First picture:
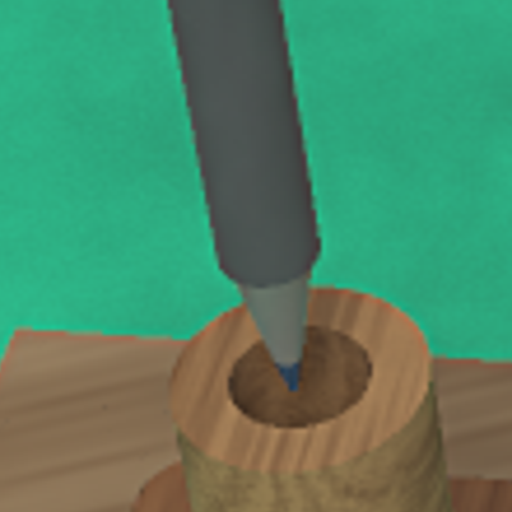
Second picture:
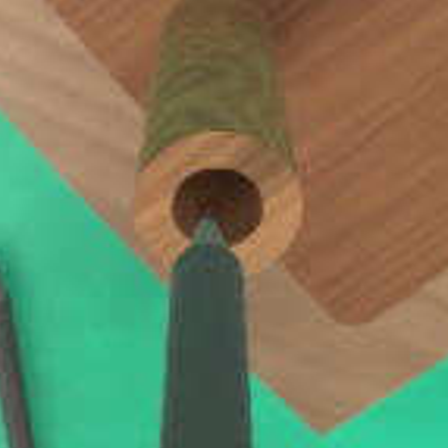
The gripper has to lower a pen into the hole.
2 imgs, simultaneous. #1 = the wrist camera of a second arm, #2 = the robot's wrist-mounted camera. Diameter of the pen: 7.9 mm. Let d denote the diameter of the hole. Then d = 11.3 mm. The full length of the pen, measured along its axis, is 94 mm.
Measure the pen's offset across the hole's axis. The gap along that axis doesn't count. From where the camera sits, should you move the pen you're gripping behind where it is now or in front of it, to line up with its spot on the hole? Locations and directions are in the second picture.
In front

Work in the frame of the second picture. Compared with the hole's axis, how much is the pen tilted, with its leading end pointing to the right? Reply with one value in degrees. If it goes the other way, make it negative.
0.0

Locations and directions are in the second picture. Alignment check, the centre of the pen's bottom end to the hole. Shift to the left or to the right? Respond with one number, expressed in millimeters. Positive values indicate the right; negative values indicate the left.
1.2

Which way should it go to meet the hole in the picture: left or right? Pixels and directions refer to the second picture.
Right

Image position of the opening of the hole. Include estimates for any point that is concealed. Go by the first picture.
[300, 376]

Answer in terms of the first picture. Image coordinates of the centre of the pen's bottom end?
[293, 387]

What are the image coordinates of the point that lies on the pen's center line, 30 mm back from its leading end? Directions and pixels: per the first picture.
[239, 86]

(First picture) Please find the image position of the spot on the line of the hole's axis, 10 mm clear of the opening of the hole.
[283, 281]

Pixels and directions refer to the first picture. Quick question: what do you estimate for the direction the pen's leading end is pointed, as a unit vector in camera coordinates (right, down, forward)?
[0.09, 0.81, 0.58]

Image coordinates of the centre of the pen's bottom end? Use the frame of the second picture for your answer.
[207, 214]

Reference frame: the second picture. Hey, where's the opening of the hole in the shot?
[217, 208]

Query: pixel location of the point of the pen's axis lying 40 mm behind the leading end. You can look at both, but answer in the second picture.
[206, 424]

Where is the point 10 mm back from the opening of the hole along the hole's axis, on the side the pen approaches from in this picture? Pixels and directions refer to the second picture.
[218, 249]

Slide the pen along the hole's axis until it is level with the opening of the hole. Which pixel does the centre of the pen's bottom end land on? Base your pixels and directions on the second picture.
[207, 213]

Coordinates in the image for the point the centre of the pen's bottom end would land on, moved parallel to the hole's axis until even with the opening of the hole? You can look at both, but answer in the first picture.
[293, 389]

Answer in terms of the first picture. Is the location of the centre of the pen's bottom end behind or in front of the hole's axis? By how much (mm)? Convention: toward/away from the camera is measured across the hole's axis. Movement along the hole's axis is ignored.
In front, 1.3 mm
